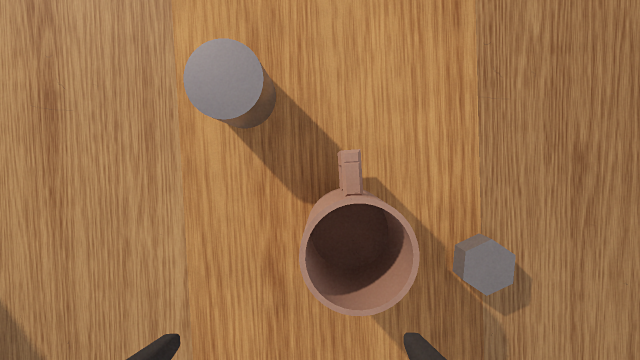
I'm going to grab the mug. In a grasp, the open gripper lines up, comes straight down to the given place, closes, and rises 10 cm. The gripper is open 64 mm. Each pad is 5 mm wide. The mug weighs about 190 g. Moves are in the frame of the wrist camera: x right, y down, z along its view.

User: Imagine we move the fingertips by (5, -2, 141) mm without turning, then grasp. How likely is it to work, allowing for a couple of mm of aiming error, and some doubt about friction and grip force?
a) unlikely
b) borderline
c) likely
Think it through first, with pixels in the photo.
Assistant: Open fingertips: (267, 245) and (363, 244)
Their height above the table: 54 mm
Way in: clear.
The fingers overlap it by 34 mm from their tips.
Width at the pads: 4 mm
Once gripped, the pads press on it head-on.
Weight: about 190 g
Center of mass: (352, 230), 33 mm horizontally from the middle of where it's gripped
The pads can hold that.
Answer: c

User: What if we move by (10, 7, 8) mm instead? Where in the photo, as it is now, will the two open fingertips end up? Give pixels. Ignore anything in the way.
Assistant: (222, 351) and (431, 350)

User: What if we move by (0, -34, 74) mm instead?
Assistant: (237, 204) and (369, 203)

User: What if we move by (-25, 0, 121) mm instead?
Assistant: (212, 255) and (317, 254)

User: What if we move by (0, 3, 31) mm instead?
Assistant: (211, 312) and (384, 311)

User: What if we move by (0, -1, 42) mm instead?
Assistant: (219, 291) and (380, 290)

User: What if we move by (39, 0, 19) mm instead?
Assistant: (316, 316) and (507, 315)
